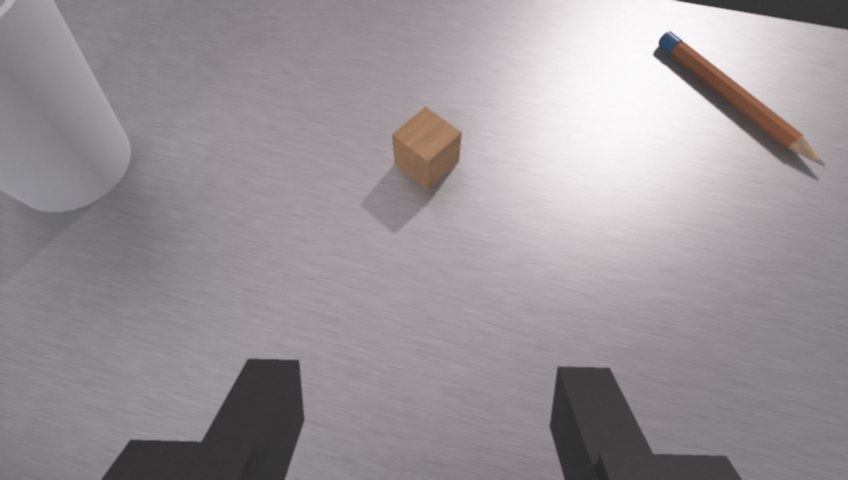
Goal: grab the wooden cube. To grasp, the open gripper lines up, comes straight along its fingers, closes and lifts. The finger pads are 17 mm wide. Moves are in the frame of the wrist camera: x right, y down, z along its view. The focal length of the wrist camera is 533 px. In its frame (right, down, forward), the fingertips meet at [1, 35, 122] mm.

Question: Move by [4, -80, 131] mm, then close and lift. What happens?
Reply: It's held firmly, and lifts cleanly.

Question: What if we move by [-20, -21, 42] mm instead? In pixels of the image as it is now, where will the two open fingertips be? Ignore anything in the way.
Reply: [267, 281] and [453, 286]
